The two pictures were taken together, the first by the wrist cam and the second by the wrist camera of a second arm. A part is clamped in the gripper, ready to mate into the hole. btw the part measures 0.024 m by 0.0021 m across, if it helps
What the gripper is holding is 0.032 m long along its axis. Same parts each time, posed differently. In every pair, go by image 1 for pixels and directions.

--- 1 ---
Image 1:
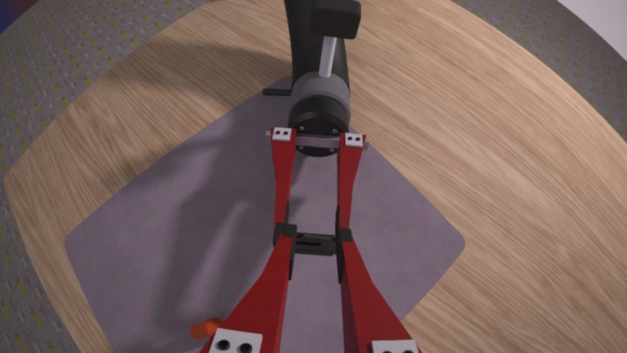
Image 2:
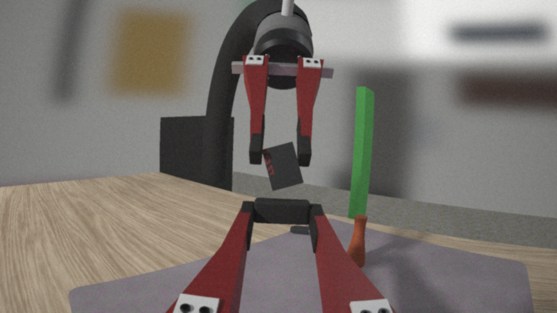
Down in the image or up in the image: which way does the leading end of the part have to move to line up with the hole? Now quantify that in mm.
0 mm
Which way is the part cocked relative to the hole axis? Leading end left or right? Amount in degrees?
Left, 17.0°
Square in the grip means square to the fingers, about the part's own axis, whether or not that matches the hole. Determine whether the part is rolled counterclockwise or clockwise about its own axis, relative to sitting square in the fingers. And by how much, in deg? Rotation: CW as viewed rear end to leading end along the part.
Clockwise, 1.5°
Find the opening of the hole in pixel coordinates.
(305, 243)

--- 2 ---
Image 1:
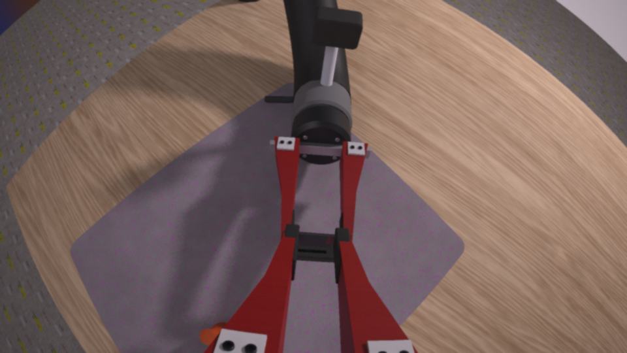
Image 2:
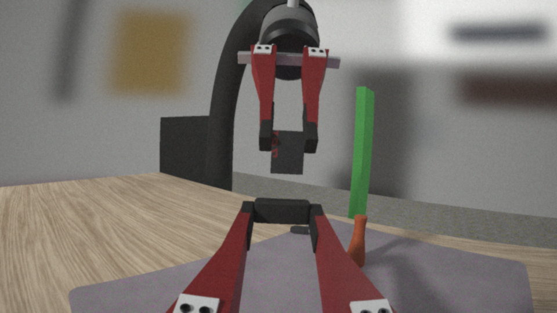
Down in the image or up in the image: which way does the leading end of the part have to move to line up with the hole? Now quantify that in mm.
0 mm
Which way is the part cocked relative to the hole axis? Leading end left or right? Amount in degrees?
0.0°
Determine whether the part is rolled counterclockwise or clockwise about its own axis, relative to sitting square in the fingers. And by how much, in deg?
0.0°
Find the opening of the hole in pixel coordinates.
(311, 251)

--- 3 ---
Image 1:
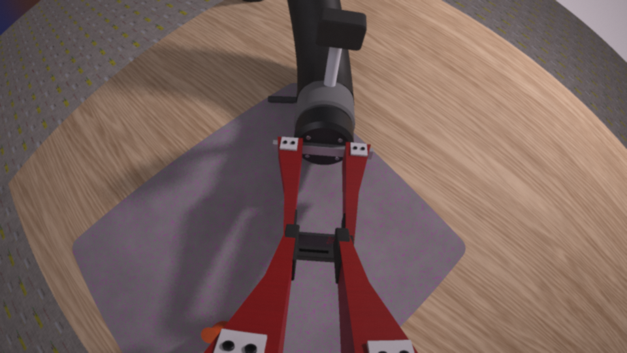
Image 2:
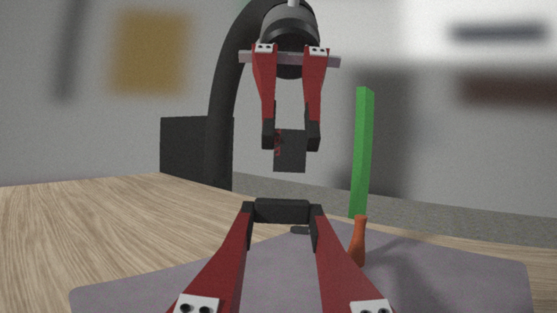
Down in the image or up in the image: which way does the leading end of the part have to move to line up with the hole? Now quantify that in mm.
0 mm
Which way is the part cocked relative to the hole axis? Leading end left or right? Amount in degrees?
0.0°
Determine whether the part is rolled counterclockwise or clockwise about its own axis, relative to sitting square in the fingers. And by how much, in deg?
0.0°
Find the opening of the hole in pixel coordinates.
(313, 251)

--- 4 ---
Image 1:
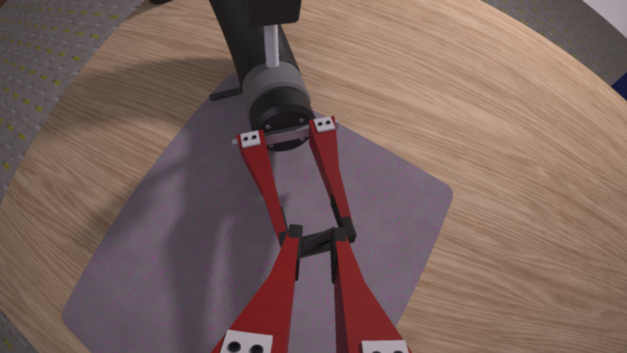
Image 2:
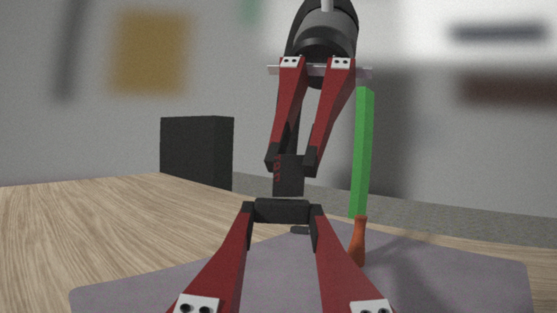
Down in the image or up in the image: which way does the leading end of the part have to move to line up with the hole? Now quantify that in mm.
0 mm
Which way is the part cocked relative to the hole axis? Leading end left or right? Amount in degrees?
Right, 0.5°
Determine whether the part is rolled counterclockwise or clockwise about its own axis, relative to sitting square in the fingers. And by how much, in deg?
Counterclockwise, 30.5°
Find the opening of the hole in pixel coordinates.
(315, 244)
